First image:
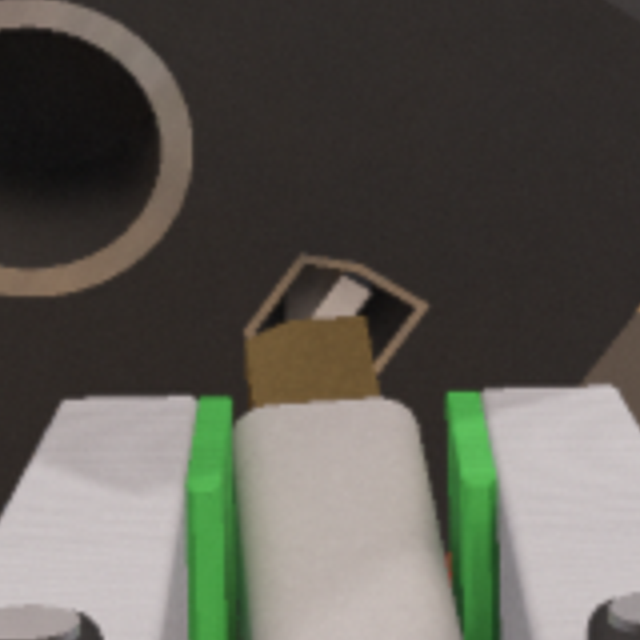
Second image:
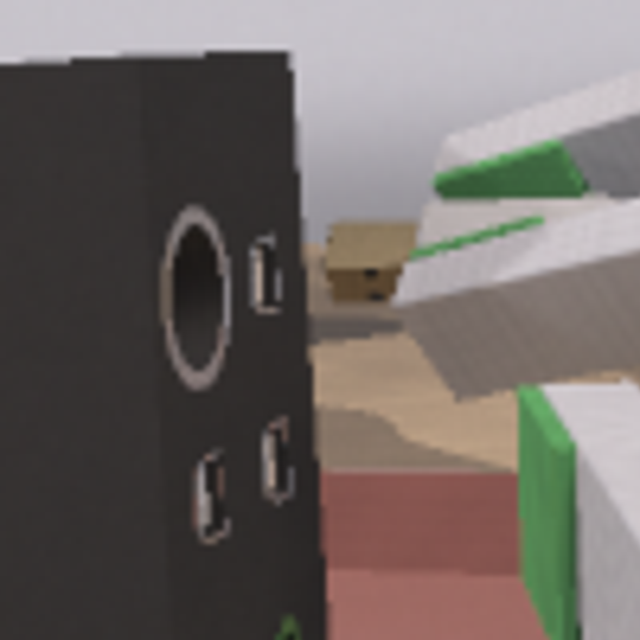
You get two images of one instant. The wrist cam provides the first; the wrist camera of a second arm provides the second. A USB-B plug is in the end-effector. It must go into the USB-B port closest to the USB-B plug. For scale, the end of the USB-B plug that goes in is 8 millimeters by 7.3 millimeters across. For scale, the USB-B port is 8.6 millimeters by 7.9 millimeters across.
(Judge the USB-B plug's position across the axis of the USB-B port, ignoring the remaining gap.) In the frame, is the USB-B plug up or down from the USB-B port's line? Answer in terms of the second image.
It's up from the line in the frame.

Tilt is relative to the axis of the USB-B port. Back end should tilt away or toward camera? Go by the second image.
toward

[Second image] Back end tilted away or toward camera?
away

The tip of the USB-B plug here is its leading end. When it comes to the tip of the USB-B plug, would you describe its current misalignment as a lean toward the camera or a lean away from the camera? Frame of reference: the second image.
Toward

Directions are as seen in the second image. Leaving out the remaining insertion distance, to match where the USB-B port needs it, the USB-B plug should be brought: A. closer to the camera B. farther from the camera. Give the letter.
B

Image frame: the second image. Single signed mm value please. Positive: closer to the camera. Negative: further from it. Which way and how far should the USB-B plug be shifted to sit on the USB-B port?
-3.1

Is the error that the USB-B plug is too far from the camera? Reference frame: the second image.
No
